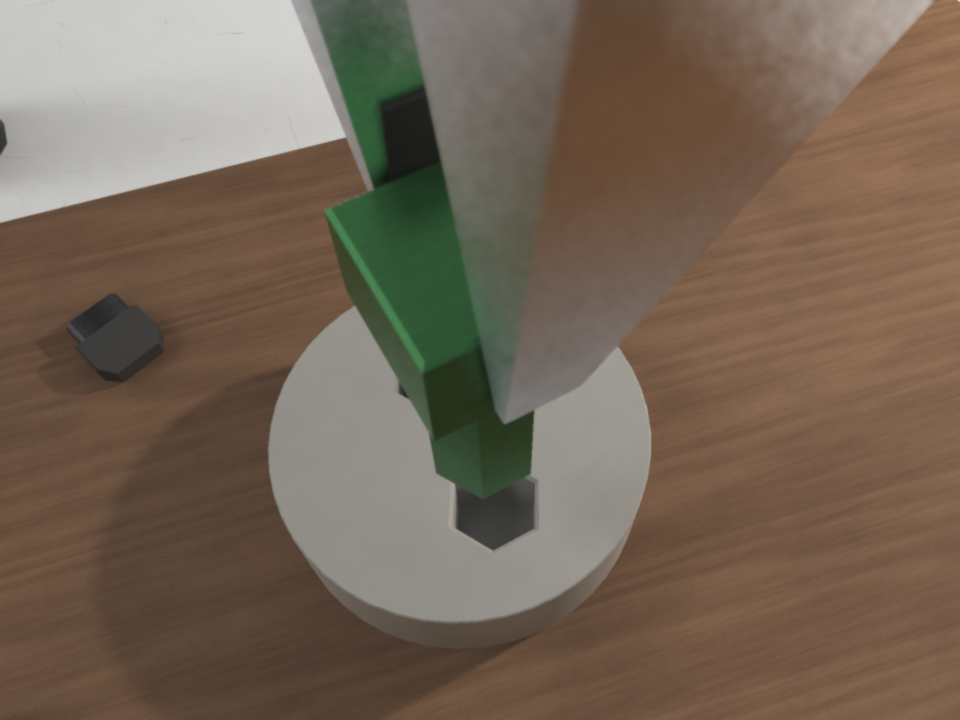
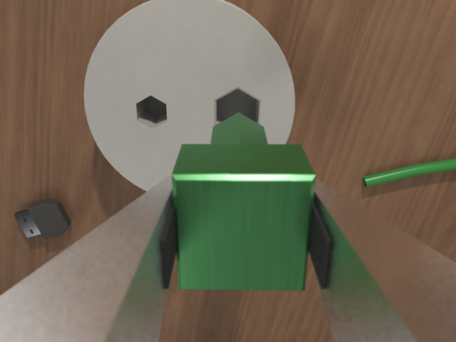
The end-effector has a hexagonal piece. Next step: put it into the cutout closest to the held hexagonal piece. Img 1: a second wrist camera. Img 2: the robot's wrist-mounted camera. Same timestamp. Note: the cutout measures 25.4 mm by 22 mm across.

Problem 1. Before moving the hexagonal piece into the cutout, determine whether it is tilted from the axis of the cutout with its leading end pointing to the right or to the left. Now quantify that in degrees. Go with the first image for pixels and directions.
0°

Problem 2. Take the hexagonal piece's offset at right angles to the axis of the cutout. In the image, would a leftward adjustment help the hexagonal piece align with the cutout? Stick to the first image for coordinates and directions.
No

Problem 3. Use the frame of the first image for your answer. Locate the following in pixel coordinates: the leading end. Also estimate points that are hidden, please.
(484, 450)

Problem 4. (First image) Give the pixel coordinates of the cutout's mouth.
(494, 503)

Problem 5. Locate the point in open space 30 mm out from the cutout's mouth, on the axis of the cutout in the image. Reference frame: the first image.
(492, 458)

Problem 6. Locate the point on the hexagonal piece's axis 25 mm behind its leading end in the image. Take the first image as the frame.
(481, 400)

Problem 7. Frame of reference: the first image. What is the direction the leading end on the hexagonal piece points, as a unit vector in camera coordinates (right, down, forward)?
[0.03, 0.52, 0.85]

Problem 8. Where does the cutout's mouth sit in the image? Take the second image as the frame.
(237, 113)

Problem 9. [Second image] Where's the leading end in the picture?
(238, 139)

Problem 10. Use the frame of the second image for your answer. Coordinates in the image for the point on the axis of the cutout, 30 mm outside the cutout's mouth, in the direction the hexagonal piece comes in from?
(239, 131)

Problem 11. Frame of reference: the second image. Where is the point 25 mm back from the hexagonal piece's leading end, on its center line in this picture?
(239, 161)

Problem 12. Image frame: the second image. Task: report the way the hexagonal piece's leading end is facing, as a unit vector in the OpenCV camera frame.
[0.01, -0.39, 0.92]

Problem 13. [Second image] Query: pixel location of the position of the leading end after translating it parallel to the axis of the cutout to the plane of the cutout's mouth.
(236, 116)

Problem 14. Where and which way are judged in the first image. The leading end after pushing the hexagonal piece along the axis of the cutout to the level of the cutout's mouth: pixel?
(487, 505)

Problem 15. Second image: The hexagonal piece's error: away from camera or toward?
Away from the camera.

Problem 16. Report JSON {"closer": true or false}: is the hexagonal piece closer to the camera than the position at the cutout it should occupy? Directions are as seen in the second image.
{"closer": false}
